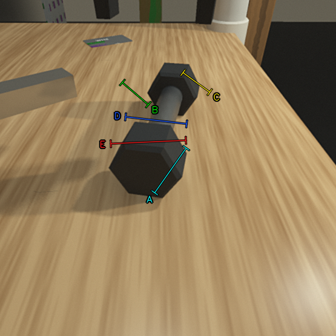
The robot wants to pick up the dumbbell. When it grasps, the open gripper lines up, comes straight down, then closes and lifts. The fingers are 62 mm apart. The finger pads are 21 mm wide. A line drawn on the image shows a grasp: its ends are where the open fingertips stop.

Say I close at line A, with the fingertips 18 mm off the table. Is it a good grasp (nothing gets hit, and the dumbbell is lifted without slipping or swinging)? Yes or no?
No
